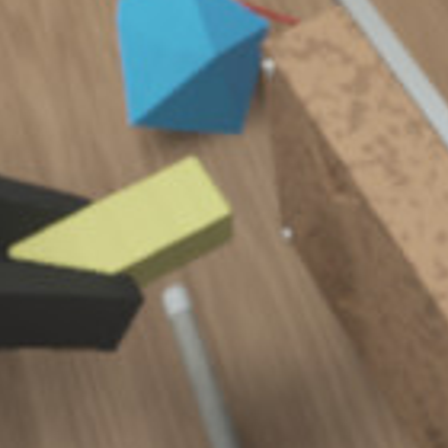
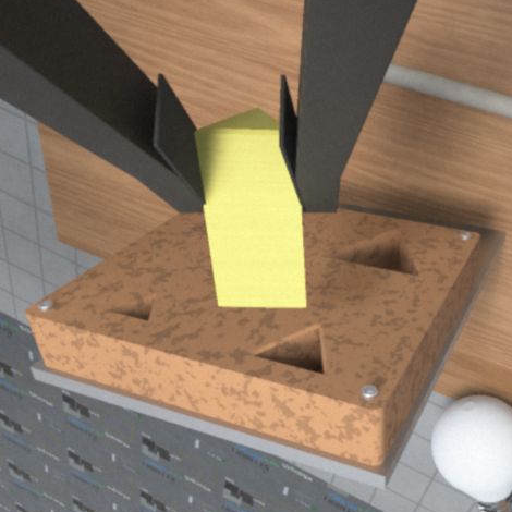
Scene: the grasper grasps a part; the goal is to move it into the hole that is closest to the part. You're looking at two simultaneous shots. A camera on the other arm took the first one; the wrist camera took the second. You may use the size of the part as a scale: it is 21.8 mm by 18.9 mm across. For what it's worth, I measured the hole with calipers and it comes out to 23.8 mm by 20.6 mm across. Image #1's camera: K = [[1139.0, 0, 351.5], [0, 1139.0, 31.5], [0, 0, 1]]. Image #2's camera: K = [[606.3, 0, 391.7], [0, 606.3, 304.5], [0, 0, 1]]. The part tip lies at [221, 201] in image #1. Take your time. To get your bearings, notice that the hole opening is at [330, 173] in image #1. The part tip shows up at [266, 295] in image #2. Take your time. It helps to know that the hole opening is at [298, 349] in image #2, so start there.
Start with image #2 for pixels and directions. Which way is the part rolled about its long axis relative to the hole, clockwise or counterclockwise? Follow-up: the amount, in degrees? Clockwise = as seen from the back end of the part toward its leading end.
22° counterclockwise

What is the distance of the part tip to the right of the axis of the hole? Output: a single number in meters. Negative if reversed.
-0.0073

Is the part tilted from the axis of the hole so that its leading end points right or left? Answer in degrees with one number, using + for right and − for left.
-1
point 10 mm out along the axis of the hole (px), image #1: [294, 193]
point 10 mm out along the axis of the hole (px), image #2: [296, 322]
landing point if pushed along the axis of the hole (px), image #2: [276, 378]
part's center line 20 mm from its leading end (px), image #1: [139, 243]
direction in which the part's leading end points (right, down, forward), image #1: [0.87, -0.42, 0.28]
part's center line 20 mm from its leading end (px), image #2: [259, 226]

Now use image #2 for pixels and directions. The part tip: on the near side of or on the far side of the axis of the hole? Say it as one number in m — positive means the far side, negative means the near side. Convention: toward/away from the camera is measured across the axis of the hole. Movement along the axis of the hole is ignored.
-0.0124

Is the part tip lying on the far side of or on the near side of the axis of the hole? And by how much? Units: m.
0.0124 m to the near side
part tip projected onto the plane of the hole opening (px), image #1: [328, 144]
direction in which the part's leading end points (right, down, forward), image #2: [-0.04, 0.83, 0.56]

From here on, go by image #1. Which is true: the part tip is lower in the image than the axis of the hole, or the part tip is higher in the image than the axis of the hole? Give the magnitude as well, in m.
0.0063 m higher

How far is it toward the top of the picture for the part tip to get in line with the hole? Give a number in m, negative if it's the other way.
-0.0063
